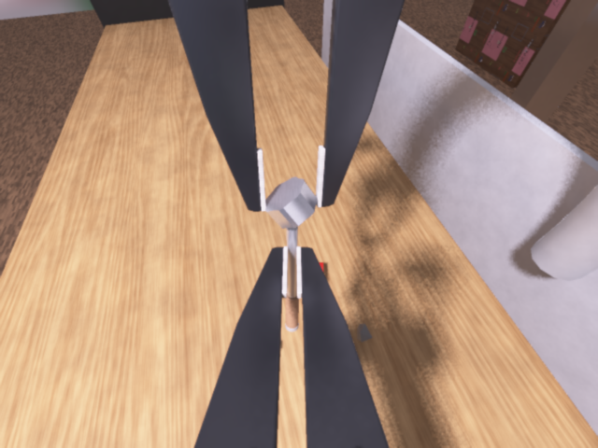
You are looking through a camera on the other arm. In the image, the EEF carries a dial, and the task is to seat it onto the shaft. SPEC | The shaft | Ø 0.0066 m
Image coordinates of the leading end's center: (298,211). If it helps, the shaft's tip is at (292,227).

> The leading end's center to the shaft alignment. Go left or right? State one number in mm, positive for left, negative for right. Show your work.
Leading end at (298,211), shaft at (292,227)
Gap along the axis ≈ 11.5 mm
Pushed straight on, it lands at (297,229)
Its miss has a component of 5.5 px right
Scale that way ≈ 1.77 px/mm
Offset = 5.5 / 1.77 = 3.1 mm
=> 3.1
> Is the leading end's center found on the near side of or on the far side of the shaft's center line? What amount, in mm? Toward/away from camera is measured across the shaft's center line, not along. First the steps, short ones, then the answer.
Leading end at (298,211), shaft at (292,227)
Gap along the axis ≈ 11.5 mm
Pushed straight on, it lands at (297,229)
Its miss has a component of 2.0 px to the near side
Scale that way ≈ 1.0 px/mm
Offset = 2.0 / 1.0 = 2.0 mm
=> near side, 2.0 mm
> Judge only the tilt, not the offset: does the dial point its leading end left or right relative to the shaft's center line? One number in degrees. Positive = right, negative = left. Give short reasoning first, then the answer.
Leading end at (298,211)
10 mm back along its center line: (287,198)
If it were straight, that would be at (298,195)
The difference has a component of 10.7 px left
At about 1.92 px/mm, that's 10.7 / 1.92 = 5.6 mm
Its back end leans asin(5.6 / 10) = 34° that way, so its leading end points right
=> 34
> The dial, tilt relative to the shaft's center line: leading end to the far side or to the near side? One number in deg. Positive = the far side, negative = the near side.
6
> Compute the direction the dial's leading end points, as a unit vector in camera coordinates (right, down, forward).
[0.54, 0.65, 0.54]
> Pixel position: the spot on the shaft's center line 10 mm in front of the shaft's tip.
(292,212)
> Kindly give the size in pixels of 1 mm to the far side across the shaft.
1.0
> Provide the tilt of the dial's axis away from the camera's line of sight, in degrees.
60°
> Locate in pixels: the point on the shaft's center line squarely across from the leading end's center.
(292,209)
